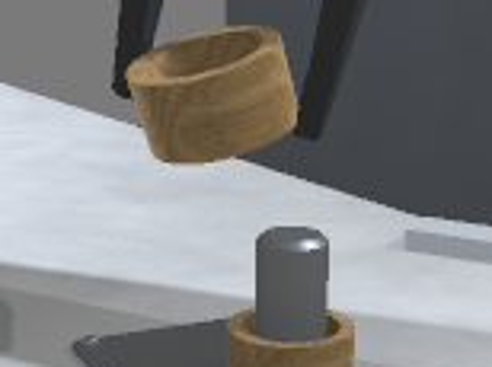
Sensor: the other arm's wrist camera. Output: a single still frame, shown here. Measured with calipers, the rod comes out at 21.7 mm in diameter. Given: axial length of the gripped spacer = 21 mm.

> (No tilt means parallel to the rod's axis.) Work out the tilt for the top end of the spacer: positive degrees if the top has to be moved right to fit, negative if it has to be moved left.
+15°
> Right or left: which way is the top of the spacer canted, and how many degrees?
Left, 15 degrees
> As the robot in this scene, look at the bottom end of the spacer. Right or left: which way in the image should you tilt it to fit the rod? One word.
left
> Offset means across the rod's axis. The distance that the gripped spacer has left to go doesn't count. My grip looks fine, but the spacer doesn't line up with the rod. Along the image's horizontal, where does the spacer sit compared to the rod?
To the left of it.
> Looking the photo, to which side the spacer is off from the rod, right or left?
Left
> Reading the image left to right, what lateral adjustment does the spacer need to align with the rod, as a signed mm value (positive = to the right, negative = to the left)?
+18.8 mm
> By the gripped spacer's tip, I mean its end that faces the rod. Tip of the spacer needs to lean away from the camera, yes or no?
No
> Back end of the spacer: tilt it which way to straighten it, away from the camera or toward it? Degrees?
Away from the camera, 10°
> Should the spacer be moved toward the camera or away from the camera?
away from the camera
